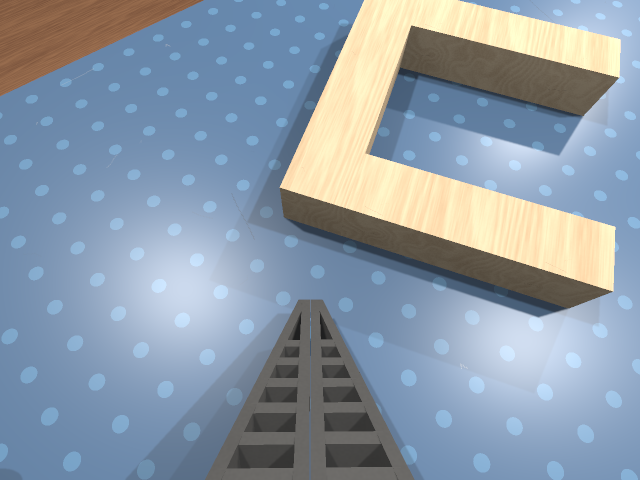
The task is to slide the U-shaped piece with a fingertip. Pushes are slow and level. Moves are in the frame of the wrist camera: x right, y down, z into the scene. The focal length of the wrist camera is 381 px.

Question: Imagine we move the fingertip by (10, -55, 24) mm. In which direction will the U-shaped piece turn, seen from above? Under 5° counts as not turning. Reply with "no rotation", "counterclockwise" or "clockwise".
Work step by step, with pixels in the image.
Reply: The push goes from (310, 309) to (336, 165).
In the image, it goes mostly up.
The center of mass is at (434, 117).
The push's line passes left of the center of mass.
Pushing up, left of the center of mass, turns it clockwise.
Answer: clockwise

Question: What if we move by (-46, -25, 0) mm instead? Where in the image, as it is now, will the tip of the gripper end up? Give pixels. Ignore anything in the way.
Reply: (178, 236)
